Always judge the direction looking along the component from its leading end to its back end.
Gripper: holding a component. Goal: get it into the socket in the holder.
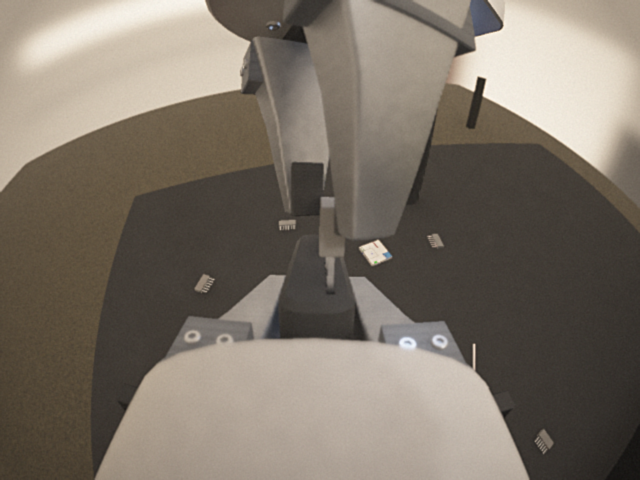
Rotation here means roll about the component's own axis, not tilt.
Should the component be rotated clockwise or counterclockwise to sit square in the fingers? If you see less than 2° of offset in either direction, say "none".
Clockwise
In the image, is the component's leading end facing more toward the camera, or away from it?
Away
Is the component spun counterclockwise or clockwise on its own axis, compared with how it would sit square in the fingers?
Counterclockwise
